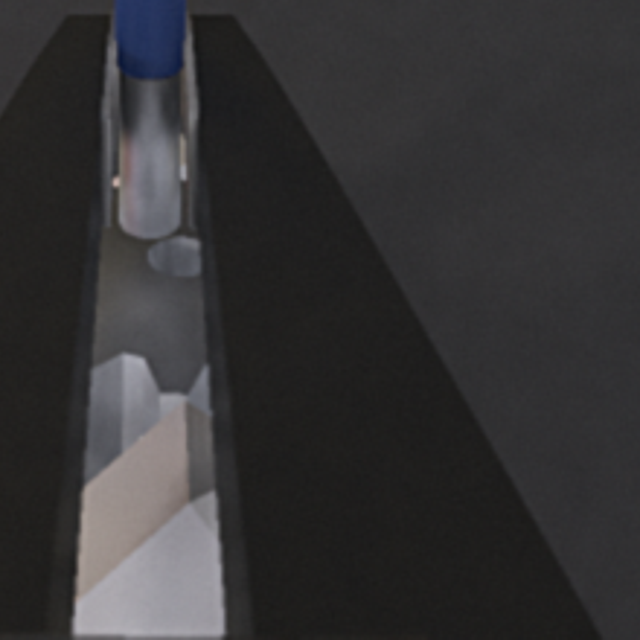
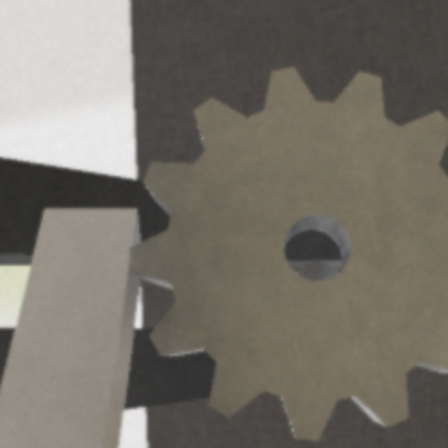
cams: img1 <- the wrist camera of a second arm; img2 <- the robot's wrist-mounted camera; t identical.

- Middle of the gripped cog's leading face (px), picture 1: (180, 256)
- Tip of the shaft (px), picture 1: (150, 219)
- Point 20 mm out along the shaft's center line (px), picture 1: (149, 374)
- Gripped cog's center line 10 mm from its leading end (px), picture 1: (180, 338)
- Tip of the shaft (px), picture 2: (318, 289)
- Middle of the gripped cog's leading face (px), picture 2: (311, 259)
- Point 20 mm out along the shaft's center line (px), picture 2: (335, 277)
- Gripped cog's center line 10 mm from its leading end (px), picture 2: (315, 252)
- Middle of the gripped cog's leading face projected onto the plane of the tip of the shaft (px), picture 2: (308, 262)
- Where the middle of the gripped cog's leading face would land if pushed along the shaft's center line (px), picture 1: (180, 225)
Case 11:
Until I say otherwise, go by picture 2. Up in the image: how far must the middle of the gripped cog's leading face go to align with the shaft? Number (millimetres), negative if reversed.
-4.1
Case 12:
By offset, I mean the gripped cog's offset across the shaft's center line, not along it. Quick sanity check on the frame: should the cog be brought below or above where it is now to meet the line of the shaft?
Below
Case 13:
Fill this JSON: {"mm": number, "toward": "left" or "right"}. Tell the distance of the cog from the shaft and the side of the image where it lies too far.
{"mm": 1.3, "toward": "left"}
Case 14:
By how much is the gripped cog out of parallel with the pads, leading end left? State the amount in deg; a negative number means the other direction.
0
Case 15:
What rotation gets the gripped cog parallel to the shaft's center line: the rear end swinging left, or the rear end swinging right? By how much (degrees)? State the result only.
Right, 3°
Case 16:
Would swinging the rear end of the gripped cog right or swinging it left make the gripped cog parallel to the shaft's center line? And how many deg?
Right, 3°
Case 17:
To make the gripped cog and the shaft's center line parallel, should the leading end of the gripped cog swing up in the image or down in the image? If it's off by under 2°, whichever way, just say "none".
none
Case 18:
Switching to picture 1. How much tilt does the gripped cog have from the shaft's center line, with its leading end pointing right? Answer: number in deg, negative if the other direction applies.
0
